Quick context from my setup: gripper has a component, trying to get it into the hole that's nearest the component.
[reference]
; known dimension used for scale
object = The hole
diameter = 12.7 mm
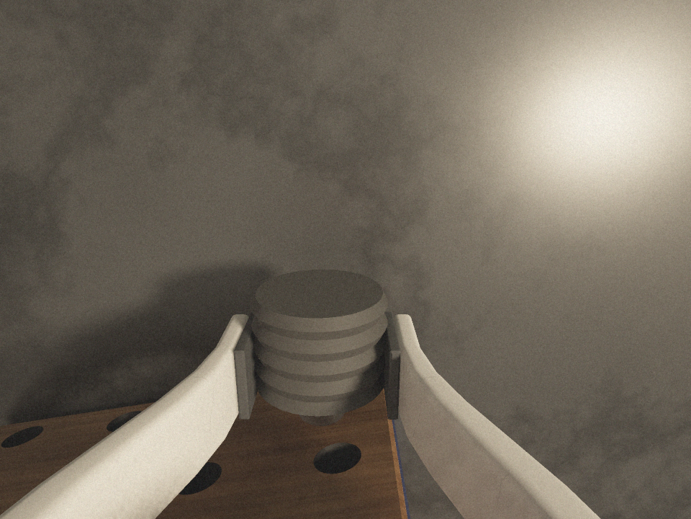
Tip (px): (321, 411)
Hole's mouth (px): (337, 457)
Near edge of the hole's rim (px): (340, 472)
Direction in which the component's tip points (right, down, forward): [0.00, 0.95, 0.32]
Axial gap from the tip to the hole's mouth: 11 mm
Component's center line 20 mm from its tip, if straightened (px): (307, 340)
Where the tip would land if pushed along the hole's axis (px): (329, 449)

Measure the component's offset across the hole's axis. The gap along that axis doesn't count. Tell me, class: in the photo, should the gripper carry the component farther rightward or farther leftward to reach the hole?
It should carry it farther rightward.

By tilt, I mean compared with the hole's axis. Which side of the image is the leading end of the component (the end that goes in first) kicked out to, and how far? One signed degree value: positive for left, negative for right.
9°

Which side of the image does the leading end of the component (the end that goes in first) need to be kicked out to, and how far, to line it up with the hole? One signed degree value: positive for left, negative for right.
-9°

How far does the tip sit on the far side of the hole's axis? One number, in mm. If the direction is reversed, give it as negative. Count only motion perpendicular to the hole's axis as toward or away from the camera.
4

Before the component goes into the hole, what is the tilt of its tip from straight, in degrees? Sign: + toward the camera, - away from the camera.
-8°
